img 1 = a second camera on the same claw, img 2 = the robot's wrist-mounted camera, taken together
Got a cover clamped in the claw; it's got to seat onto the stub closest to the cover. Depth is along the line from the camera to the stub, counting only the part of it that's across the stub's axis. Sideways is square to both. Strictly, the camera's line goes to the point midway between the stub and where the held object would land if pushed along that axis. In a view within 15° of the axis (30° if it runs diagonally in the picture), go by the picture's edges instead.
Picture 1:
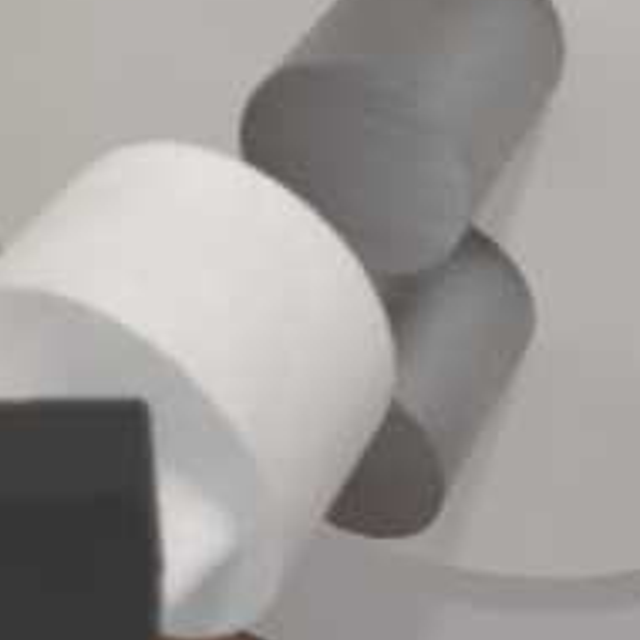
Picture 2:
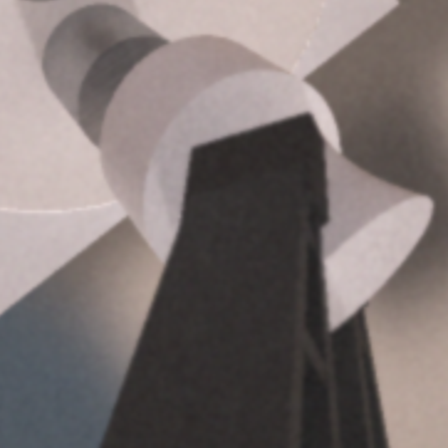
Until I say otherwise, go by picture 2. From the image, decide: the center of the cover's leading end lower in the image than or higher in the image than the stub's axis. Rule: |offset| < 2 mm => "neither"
neither
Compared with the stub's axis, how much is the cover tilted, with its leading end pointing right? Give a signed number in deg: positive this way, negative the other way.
0
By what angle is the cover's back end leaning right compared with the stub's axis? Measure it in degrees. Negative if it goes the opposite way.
0
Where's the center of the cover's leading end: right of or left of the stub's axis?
Right
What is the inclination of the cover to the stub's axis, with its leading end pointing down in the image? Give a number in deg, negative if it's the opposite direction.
0
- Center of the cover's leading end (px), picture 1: (218, 304)
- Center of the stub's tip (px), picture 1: (349, 171)
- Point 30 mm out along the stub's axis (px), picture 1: (199, 366)
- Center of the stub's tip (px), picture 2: (138, 96)
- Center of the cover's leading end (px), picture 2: (192, 129)
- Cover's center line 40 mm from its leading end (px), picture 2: (315, 239)
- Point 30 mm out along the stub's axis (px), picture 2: (200, 154)
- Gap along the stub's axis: 22.5 mm
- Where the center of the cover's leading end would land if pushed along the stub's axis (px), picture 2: (147, 88)
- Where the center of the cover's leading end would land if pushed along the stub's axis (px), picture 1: (327, 165)
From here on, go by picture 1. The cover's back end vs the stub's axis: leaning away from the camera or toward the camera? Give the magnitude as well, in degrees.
0°
